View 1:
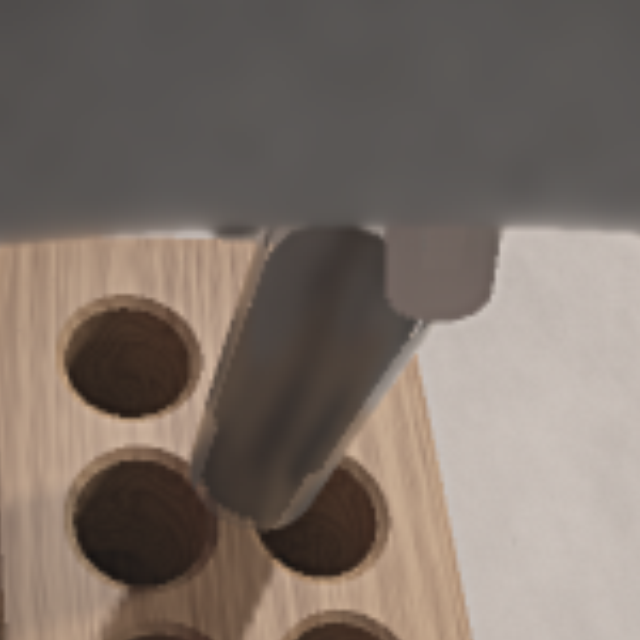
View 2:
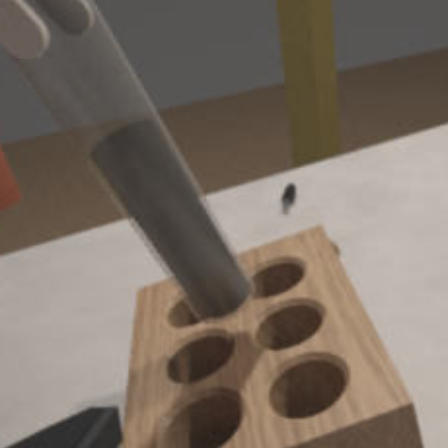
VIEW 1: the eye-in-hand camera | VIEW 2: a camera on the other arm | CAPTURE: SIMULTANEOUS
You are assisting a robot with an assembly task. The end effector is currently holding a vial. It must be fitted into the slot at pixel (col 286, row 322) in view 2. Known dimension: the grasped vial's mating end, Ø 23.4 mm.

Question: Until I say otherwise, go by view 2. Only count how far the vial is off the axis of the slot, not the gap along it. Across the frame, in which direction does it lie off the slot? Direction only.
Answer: left
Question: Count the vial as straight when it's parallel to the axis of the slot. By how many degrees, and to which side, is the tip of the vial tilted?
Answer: 6° to the right
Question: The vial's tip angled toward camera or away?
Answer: away
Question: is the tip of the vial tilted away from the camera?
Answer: yes
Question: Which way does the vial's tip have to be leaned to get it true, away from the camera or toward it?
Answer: Toward
